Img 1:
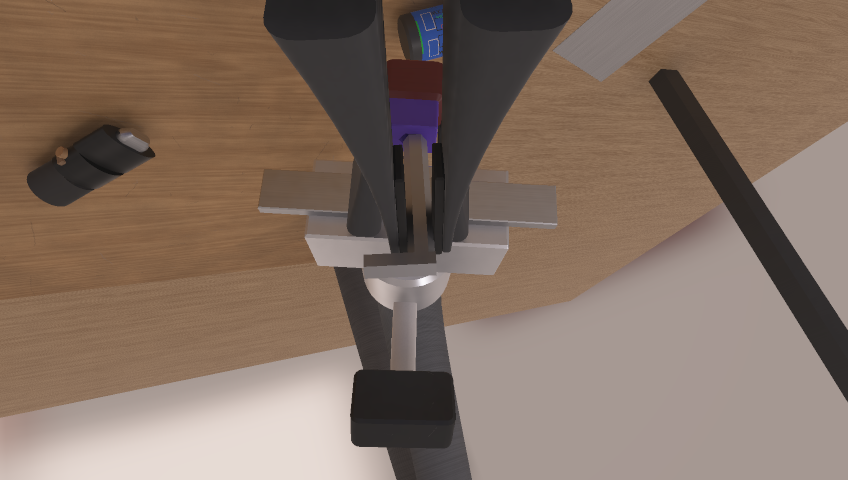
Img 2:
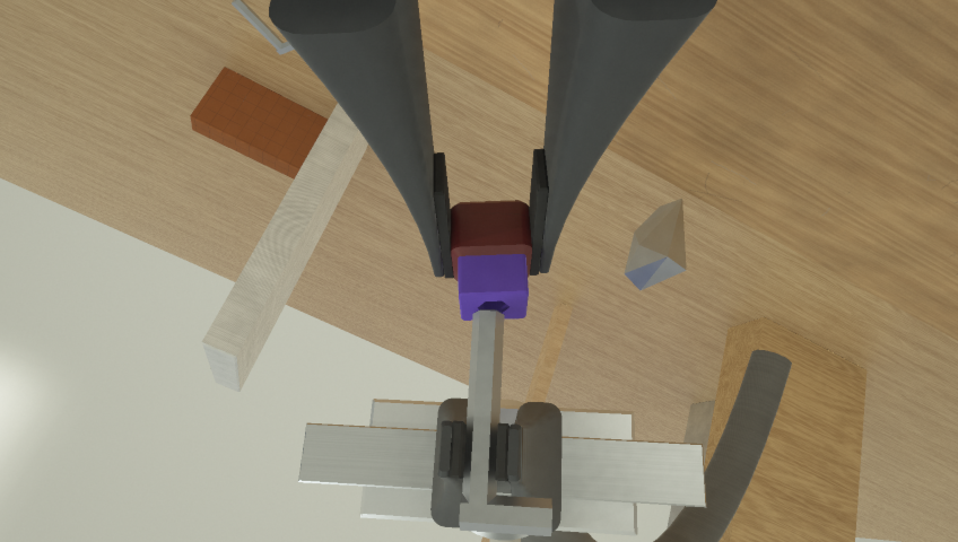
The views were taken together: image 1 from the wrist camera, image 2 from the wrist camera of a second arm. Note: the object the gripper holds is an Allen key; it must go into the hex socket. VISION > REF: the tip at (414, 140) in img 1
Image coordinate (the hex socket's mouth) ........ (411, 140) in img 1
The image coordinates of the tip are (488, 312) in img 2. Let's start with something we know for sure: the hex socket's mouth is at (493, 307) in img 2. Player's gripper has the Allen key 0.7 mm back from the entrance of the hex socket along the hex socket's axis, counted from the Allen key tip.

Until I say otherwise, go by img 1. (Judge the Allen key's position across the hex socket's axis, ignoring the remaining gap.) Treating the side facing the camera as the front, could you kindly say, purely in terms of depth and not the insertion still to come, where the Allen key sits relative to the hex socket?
In front of it
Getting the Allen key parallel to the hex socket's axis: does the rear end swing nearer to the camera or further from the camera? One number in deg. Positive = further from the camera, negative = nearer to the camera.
9.4
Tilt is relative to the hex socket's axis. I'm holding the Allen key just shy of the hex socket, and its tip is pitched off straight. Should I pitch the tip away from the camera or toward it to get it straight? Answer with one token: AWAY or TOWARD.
TOWARD
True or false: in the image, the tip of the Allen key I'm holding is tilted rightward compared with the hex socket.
False
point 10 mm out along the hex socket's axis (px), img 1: (409, 169)
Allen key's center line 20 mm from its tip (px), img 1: (418, 194)
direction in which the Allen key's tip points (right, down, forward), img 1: [-0.05, -0.85, 0.52]
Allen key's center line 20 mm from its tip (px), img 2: (484, 402)
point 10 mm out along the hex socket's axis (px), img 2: (495, 349)
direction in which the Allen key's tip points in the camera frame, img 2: [0.06, -0.95, 0.32]
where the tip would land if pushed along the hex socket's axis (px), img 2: (488, 309)
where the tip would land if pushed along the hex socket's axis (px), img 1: (414, 138)
